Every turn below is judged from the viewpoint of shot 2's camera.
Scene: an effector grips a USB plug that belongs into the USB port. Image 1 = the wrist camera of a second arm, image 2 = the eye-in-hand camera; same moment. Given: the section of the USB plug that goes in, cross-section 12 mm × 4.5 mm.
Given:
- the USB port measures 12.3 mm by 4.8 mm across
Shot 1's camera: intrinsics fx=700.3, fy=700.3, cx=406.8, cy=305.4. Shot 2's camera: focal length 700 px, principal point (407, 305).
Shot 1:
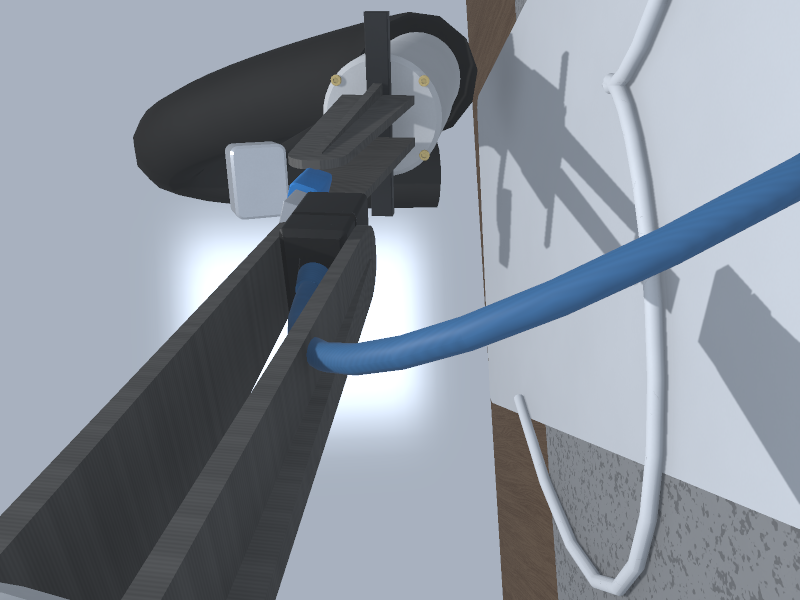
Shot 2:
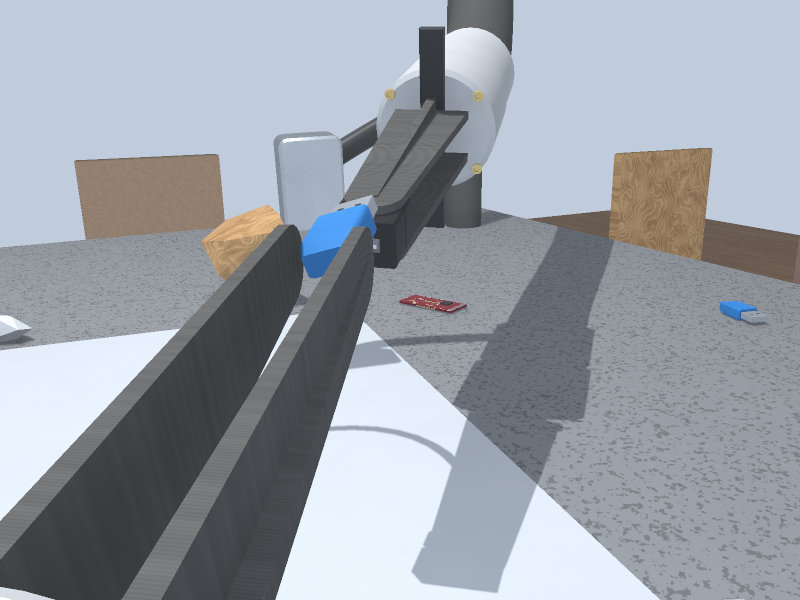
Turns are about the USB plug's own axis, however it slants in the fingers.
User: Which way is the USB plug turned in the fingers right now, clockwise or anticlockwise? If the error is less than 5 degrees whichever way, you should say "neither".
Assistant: anticlockwise
